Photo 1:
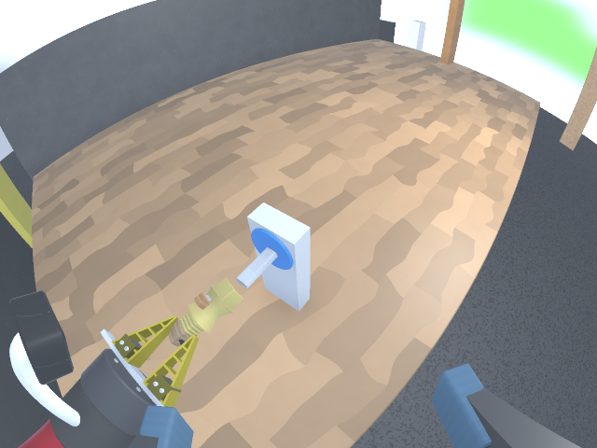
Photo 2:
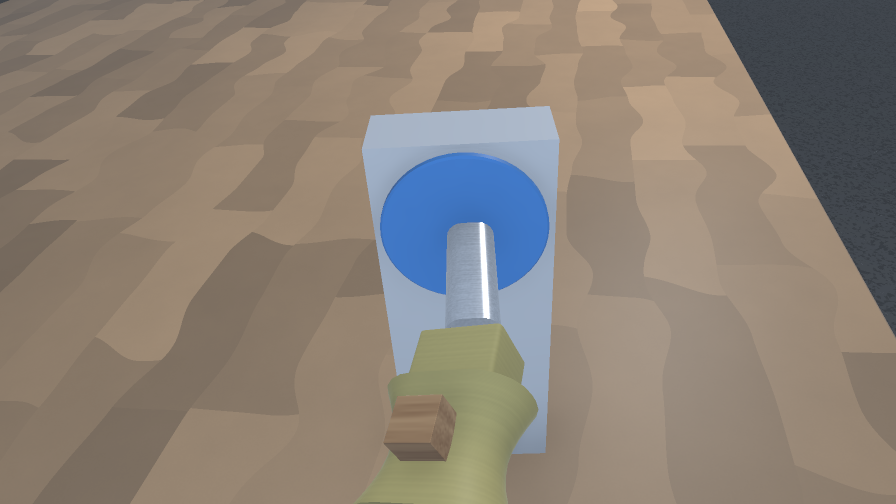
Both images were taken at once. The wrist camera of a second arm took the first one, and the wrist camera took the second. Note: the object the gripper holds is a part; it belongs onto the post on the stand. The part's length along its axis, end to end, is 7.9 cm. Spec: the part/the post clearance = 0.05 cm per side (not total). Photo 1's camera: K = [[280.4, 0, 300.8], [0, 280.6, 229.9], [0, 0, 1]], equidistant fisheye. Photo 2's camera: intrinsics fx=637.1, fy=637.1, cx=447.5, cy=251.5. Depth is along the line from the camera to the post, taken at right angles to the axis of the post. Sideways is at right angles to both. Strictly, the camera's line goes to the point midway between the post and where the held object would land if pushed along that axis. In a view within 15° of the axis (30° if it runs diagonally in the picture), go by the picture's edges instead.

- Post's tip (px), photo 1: [241, 283]
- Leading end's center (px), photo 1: [234, 288]
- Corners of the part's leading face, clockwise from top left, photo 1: [225, 276], [234, 287], [244, 299], [234, 289]
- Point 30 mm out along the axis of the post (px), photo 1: [219, 306]
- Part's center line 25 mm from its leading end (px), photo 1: [214, 305]
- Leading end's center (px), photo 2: [473, 347]
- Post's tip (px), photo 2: [473, 332]
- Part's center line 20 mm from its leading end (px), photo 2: [456, 420]
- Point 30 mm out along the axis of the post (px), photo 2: [476, 426]
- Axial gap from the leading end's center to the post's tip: 9 mm
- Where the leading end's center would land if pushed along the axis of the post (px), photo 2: [472, 322]
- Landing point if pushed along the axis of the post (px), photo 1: [240, 281]

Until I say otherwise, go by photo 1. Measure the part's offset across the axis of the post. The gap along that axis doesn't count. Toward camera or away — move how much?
3 mm away from the camera.

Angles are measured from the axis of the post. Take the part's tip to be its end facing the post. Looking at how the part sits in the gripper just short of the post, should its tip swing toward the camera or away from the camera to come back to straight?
Its tip should swing 16° away from the camera.

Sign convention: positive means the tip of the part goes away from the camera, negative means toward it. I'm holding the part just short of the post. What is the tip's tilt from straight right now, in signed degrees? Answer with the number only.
-16

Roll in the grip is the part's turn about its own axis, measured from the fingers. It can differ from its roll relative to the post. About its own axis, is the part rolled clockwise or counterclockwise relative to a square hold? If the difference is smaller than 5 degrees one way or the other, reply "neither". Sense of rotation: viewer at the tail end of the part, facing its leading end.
Counterclockwise

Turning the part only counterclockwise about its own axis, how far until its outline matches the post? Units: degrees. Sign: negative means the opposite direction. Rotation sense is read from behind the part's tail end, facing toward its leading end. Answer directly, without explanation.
-20

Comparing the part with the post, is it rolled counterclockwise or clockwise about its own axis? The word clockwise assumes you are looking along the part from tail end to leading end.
Counterclockwise
